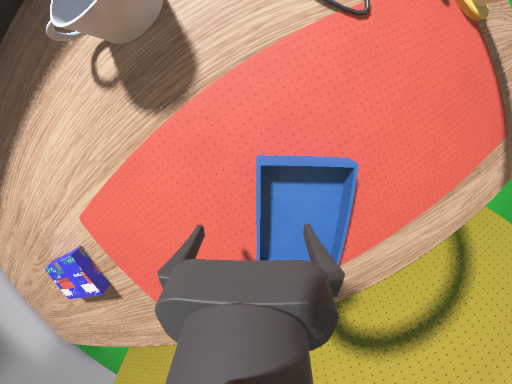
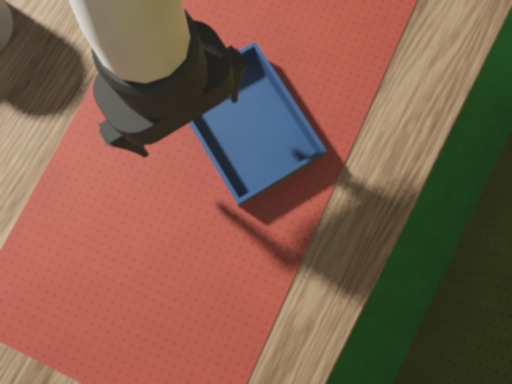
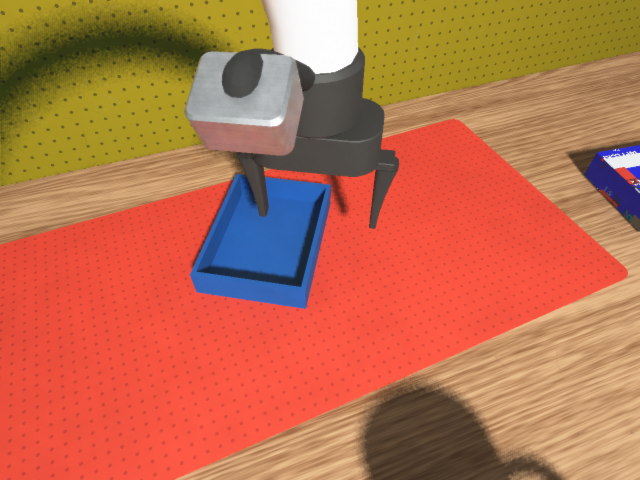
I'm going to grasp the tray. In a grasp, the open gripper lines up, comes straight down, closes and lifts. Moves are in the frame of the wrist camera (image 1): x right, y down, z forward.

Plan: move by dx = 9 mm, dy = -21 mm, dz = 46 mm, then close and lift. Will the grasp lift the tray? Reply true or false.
true

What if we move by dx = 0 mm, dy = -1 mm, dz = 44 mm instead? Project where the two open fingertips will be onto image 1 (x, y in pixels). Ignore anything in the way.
(214, 222) and (294, 222)

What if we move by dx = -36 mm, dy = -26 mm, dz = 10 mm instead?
(169, 199) and (260, 198)

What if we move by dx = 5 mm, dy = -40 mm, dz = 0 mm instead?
(209, 184) and (309, 182)

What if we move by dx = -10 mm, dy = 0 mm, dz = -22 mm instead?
(185, 234) and (296, 235)

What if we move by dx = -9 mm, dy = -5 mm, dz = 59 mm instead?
(208, 216) and (284, 215)

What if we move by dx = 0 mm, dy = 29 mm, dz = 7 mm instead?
(207, 260) and (300, 260)

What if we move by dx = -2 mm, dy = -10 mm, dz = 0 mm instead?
(201, 218) and (301, 218)

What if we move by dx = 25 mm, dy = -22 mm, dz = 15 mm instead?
(234, 204) and (326, 203)
